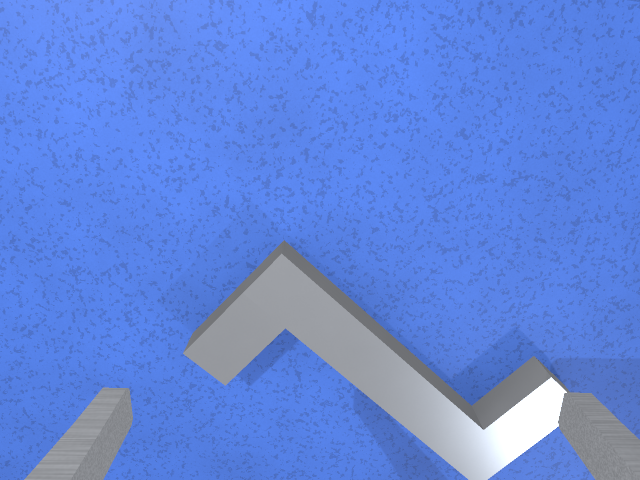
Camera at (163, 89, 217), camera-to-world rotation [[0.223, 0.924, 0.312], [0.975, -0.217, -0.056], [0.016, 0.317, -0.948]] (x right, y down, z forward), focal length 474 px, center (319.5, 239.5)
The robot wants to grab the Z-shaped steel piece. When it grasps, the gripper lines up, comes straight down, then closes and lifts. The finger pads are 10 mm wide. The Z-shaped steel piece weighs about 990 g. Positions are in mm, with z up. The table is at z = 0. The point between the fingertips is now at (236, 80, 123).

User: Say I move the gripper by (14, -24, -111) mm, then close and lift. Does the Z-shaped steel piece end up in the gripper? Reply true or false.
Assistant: false

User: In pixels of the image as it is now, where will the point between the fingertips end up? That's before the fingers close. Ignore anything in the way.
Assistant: (286, 287)

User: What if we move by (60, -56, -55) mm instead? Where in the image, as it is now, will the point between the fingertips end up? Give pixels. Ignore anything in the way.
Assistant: (230, 466)

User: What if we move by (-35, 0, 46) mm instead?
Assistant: (317, 419)

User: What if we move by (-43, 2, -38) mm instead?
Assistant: (314, 195)

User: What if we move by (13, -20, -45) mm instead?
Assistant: (290, 362)
